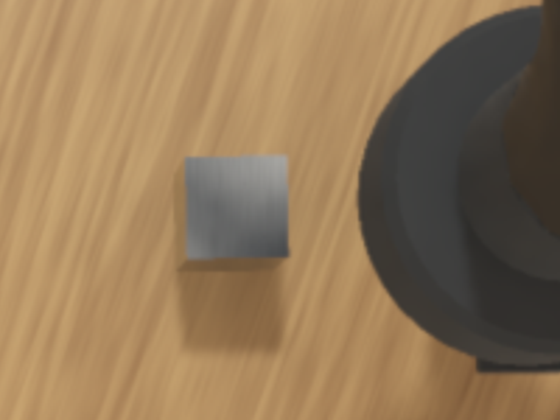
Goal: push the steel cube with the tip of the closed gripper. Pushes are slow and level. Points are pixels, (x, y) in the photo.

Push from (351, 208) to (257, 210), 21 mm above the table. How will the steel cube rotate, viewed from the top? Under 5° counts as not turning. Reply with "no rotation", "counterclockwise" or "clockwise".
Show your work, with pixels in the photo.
In the photo, it goes mostly left.
The center of mass is at (229, 215). Projected to the push's height, it's at (233, 211).
The push's line passes through the center of mass.
Pushing left, through the center of mass, slides it with almost no turn.
Answer: no rotation
